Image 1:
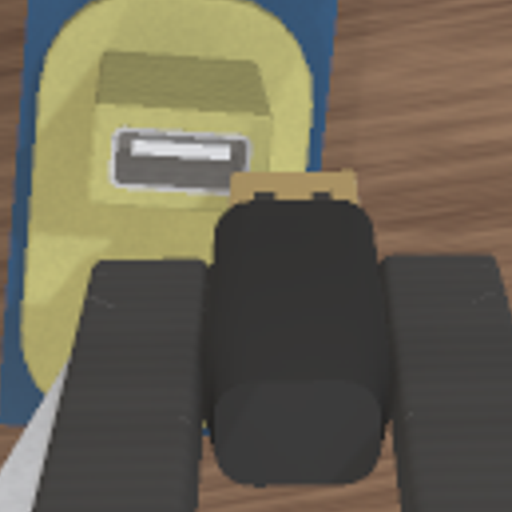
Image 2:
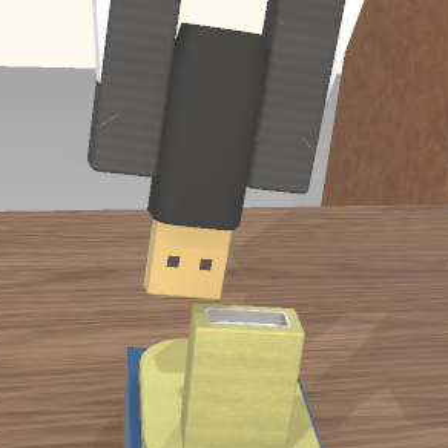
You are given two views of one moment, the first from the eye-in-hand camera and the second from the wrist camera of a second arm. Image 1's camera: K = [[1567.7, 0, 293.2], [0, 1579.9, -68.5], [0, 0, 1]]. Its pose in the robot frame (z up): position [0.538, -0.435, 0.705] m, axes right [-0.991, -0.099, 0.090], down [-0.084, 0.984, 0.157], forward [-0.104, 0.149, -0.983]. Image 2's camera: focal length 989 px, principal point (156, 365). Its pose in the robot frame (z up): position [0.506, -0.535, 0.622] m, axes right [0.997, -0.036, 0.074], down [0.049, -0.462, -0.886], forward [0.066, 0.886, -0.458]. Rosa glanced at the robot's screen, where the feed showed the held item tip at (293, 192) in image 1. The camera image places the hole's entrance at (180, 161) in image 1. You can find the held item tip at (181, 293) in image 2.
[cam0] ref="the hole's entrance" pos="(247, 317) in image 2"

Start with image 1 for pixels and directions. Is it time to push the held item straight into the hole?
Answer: Not yet. Tilt the held item's tail end 5.6° to the right and 5.2° toward the viewer, pivoting on its tip. Roll it 6.9° clockwise, as seen from its tail end. Move the held item 10.3 mm to the left and 4.1 mm toward the viewer. Then push it straight in.
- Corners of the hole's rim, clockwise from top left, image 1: (117, 131), (247, 140), (242, 191), (113, 182)
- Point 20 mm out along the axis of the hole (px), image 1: (185, 232)
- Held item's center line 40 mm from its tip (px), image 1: (297, 427)
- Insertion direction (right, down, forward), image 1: [-0.09, -0.16, 0.98]
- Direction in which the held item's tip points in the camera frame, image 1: [-0.01, -0.26, 0.97]
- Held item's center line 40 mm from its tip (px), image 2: (221, 35)
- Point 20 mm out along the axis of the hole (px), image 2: (262, 199)
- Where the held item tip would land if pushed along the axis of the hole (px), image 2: (179, 310)
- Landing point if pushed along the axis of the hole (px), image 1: (290, 182)
